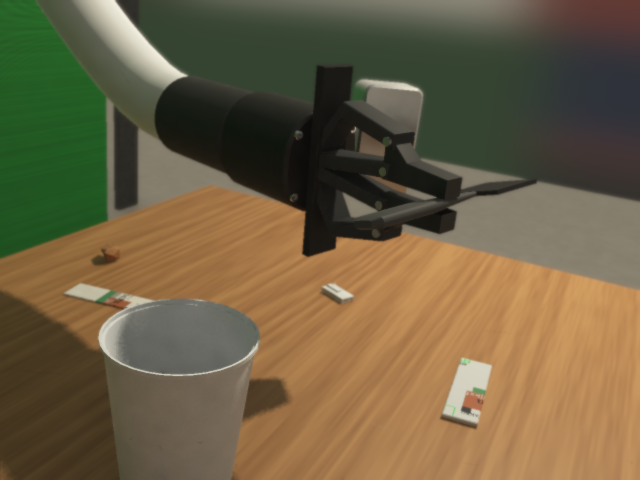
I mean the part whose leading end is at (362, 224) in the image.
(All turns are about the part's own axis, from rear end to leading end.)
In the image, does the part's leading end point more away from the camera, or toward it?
toward
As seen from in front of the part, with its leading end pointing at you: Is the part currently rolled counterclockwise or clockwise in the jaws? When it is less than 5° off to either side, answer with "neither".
counterclockwise
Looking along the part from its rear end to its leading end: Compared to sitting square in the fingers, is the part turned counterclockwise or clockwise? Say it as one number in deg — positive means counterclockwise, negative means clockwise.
-19
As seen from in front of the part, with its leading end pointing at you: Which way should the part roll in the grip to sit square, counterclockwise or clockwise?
clockwise
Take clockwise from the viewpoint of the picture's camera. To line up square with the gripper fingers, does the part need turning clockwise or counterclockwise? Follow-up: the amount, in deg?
19° clockwise
